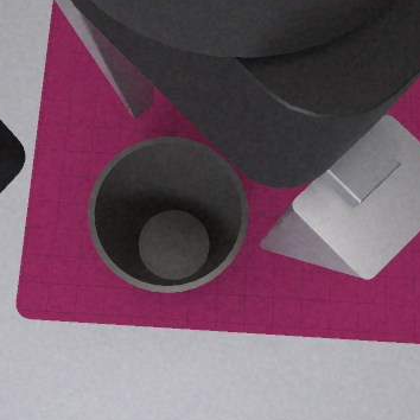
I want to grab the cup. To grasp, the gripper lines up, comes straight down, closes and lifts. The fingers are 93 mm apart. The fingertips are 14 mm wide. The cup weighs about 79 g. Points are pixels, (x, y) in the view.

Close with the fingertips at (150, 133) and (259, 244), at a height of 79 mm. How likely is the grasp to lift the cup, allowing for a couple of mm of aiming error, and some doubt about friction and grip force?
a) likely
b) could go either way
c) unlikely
b
